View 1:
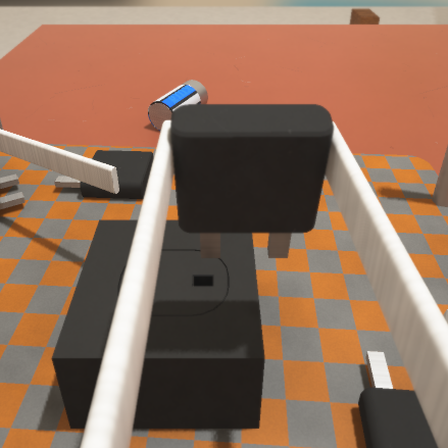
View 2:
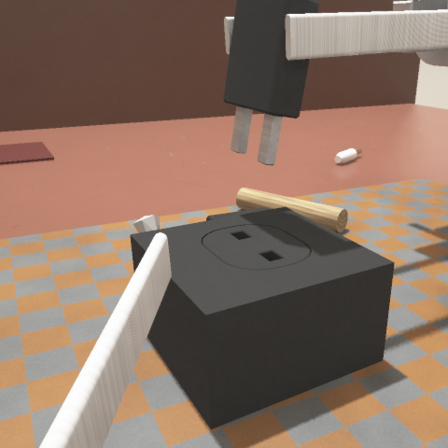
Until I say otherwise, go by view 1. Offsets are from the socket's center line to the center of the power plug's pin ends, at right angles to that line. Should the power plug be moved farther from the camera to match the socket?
Yes

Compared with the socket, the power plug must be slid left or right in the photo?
Left

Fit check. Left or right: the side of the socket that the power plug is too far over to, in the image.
Right

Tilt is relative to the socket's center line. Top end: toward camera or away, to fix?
away

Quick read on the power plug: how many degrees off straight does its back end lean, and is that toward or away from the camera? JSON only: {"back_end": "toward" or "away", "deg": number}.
{"back_end": "toward", "deg": 10}

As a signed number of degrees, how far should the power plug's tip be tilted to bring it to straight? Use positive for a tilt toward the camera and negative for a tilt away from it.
+10°
